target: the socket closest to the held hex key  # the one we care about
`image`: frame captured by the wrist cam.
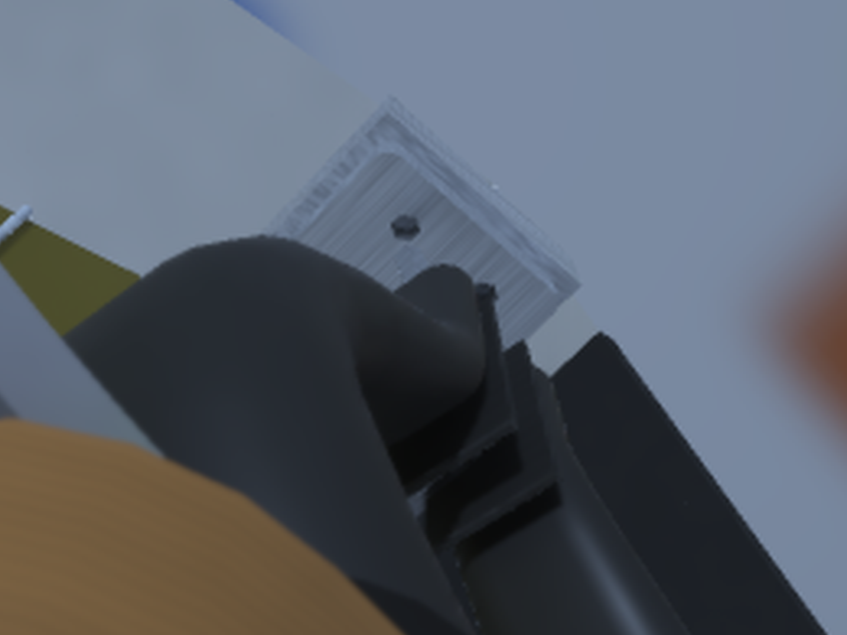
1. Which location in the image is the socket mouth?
(405, 228)
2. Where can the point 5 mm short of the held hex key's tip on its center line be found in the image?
(412, 267)
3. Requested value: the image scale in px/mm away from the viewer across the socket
5.7
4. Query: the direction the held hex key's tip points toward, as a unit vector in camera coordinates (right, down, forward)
[-0.13, -0.10, 0.99]
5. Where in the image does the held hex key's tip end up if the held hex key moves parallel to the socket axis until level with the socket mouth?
(409, 236)
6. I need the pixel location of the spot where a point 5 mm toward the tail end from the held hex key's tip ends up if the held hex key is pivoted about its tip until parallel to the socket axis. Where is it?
(408, 270)
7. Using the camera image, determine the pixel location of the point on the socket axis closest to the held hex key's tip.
(404, 250)
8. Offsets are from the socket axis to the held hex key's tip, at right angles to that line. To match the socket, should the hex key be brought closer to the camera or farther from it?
Closer
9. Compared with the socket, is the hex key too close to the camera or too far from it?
Too far
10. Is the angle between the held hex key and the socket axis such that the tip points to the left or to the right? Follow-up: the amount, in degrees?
Left, 7.9°
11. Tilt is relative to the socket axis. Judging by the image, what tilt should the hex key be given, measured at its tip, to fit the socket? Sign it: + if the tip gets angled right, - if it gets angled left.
7.9°
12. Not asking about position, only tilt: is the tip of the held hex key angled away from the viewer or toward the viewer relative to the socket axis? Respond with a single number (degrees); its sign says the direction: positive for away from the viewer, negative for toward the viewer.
5.7
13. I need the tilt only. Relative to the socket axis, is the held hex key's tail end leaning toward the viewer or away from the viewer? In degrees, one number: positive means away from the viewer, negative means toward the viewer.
-5.7
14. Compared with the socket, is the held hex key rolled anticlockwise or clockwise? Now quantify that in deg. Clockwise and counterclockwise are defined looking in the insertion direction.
Unclear from this view: probably between 21.0° clockwise and 8.0° anticlockwise. A closer look or another angle would help.
